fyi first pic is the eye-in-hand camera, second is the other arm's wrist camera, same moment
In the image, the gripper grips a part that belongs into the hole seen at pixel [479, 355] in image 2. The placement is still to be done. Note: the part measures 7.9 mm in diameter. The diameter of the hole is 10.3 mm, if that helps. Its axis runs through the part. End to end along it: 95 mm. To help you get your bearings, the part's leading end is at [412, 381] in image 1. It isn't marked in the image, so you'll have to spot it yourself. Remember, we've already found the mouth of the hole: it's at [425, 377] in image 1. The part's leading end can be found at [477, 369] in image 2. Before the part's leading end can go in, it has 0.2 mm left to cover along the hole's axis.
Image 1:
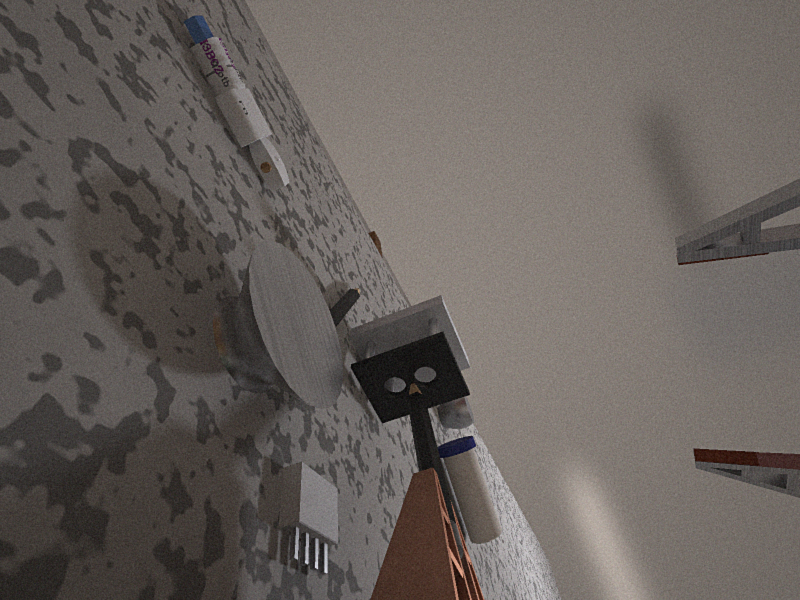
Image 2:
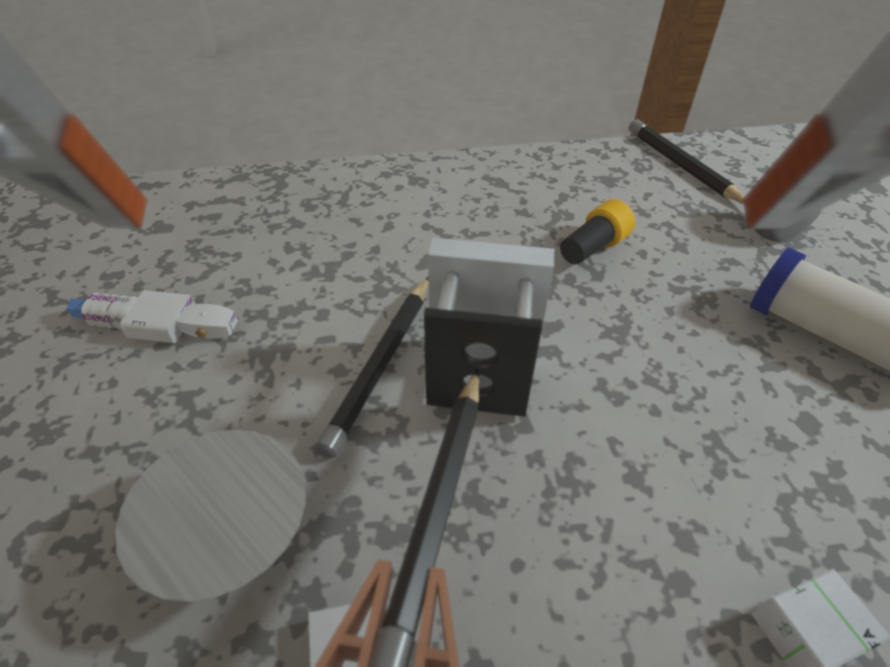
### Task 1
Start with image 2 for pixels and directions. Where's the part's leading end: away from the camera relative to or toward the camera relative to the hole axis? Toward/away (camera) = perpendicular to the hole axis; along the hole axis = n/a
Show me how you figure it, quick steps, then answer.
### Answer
Image 2: leading end at [477, 369], hole at [479, 355]
Image 1: leading end at [412, 381], hole at [425, 377]
Let g be the gap along the axis, d the offset away from image 2's camera, and s the offset to the right in image 2
s ≈ -0.1 mm
In image 2 it looks 4.4 mm out along the axis: 0.75 g + 0.66 d = 4.4
In image 1 it looks -6.2 mm across the axis (right is positive): -0.96 d + 0.28 s = -6.2
Solving: g = 0.2 mm, d = 6.4 mm
Answer: Away

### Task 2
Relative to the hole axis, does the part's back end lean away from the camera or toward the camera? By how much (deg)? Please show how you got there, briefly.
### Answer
Leading end at [477, 369]
50 mm back along its center line: [439, 496]
If it were straight, that would be at [458, 513]
The difference has a component of 11.7 px toward the camera
At about 1.81 px/mm, that's 11.7 / 1.81 = 6.5 mm
Its back end leans asin(6.5 / 50) = 7° that way, so its leading end points away from the camera
Answer: 7 degrees toward

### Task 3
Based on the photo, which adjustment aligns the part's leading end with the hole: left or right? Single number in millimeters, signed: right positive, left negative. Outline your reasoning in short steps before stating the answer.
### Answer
Leading end at [477, 369], hole at [479, 355]
Gap along the axis ≈ 0.2 mm
Pushed straight in, it lands at [477, 368]
Its miss has a component of 0.4 px left
Scale that way ≈ 3.15 px/mm
Offset = 0.4 / 3.15 = 0.1 mm
Answer: 0.1

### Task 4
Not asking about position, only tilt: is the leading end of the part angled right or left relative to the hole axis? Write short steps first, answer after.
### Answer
Leading end at [477, 369]
50 mm back along its center line: [439, 496]
If it were straight, that would be at [458, 513]
The difference has a component of 20.7 px left
At about 3.85 px/mm, that's 20.7 / 3.85 = 5.4 mm
Its back end leans asin(5.4 / 50) = 6° that way, so its leading end points right
Answer: Right
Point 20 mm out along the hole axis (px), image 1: [427, 405]
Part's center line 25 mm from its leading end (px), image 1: [418, 410]
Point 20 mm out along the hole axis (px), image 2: [473, 407]
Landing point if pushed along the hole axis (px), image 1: [412, 381]
